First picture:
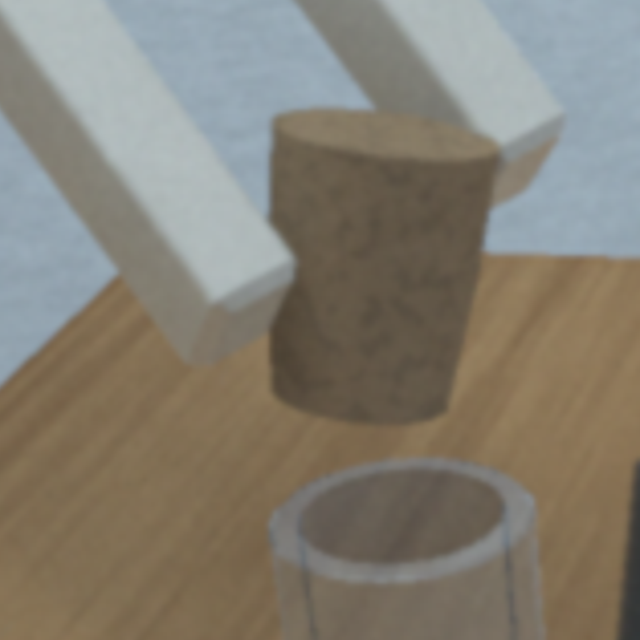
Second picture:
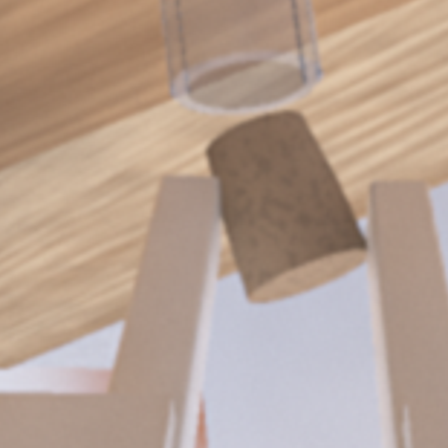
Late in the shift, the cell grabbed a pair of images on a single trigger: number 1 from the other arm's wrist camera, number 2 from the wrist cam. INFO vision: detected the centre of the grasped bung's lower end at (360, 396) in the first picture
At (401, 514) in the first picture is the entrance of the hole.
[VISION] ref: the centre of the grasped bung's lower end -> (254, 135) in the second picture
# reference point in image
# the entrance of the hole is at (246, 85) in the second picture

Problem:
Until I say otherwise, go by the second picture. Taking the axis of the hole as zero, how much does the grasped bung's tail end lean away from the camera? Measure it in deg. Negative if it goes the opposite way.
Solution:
2

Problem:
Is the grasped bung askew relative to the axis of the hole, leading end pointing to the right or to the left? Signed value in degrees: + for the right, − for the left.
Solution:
-13

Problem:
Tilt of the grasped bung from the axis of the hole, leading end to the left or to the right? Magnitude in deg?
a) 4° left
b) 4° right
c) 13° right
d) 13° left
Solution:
d

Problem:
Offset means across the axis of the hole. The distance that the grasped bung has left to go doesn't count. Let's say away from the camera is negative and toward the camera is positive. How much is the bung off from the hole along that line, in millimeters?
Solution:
+5 mm
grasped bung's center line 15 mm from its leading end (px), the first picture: (374, 250)
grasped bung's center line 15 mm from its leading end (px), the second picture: (285, 214)
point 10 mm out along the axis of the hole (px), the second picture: (253, 138)
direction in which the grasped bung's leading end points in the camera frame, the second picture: [-0.36, -0.90, 0.24]
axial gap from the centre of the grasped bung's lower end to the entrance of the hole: 11 mm
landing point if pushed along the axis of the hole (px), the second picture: (246, 73)
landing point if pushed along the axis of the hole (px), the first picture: (371, 498)

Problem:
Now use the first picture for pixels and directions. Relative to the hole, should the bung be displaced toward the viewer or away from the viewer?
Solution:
Toward the viewer

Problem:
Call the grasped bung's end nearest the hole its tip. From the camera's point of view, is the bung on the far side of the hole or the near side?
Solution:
The far side
